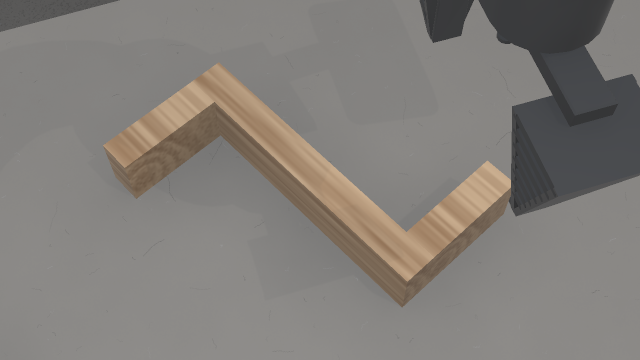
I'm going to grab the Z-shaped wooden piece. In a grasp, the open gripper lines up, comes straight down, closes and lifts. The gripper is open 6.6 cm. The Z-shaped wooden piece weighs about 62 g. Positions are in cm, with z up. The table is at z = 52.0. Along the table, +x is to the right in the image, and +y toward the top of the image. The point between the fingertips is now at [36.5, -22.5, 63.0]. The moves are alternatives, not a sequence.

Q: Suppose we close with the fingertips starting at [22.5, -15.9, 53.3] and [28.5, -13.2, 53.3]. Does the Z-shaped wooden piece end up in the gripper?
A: No.

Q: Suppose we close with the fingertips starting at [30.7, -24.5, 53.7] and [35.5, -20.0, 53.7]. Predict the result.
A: It's held firmly, and lifts cleanly.

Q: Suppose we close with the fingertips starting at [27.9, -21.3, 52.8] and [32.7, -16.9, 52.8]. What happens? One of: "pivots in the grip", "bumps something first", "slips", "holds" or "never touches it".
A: holds
